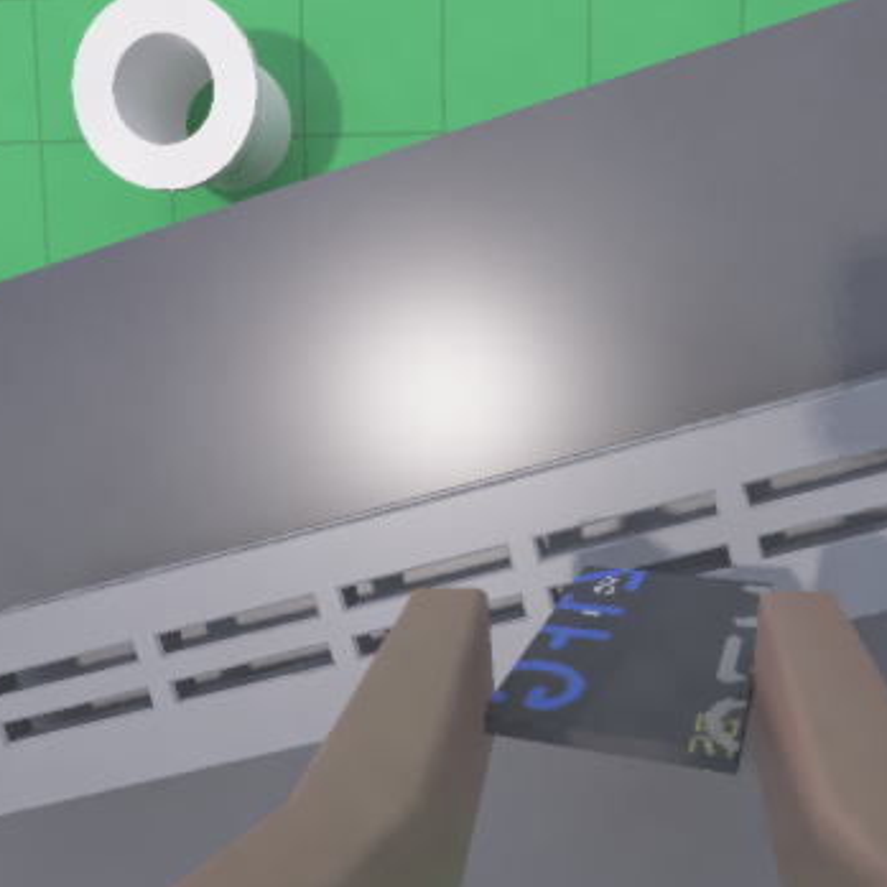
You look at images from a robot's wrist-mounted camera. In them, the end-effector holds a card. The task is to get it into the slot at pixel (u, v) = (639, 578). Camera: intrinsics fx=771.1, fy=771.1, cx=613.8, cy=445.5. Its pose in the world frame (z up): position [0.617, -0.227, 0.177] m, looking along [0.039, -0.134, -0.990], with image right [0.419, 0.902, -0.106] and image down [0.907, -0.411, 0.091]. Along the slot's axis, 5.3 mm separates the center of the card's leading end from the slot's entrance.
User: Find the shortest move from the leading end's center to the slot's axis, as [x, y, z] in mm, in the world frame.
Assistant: [-0.9, -5.1, 0.0]
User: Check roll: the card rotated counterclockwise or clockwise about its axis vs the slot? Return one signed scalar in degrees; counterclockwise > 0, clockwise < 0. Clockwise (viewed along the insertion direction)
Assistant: -16
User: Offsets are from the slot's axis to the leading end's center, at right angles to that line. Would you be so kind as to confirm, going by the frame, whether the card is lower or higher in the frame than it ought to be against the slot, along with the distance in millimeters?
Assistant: Higher, 1.3 mm
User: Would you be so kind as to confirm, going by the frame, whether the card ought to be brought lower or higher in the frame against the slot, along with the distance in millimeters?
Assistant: Lower, 1.3 mm
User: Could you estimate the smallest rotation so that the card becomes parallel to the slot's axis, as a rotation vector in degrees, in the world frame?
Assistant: [-15, -7, 0]
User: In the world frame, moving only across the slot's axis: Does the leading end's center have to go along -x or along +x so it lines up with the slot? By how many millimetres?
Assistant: -x, 0.9 mm
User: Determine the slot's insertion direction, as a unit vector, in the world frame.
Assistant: [0.00, 0.00, -1.00]
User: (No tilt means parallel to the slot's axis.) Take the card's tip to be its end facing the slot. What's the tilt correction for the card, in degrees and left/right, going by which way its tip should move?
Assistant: 10° left
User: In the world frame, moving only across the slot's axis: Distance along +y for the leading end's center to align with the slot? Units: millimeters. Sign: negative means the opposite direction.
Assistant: -5.1
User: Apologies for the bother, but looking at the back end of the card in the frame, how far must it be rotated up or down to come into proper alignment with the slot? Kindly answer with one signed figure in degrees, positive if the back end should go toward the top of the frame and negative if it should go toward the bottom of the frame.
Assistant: +12°
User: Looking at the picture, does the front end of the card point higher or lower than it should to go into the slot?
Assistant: higher
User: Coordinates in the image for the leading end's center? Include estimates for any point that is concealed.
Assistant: (676, 580)
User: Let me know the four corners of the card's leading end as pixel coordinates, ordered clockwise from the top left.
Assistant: (586, 564), (772, 582), (771, 597), (586, 579)
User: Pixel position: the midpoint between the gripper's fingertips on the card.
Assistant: (622, 665)
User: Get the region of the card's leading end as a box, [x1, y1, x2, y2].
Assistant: [586, 564, 772, 597]
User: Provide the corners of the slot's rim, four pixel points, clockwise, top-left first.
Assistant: (549, 590), (727, 546), (732, 567), (555, 610)
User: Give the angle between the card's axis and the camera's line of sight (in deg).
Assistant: 30°
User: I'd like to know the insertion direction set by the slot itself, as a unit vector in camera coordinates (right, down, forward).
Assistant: [0.11, -0.09, 0.99]
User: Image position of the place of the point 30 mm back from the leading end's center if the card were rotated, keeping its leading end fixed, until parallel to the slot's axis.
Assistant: (667, 670)
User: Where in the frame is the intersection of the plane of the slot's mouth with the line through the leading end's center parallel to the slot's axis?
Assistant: (677, 570)
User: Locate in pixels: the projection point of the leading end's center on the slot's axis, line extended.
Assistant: (636, 589)
